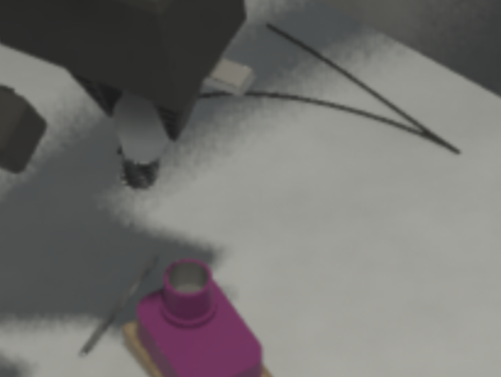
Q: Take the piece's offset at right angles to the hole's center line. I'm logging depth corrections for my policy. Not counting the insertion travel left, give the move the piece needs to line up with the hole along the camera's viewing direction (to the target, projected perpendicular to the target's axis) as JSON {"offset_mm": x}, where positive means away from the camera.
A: {"offset_mm": -38.5}
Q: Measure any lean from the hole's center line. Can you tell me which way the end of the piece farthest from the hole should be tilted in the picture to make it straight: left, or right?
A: Left
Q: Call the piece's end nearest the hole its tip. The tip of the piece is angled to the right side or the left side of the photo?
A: It is angled to the left side.
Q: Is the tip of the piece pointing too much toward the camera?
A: Yes
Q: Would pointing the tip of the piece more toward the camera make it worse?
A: Yes
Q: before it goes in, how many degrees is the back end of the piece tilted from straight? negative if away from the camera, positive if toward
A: -7°
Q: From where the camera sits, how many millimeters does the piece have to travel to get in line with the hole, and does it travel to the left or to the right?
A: 20.7 mm, to the right
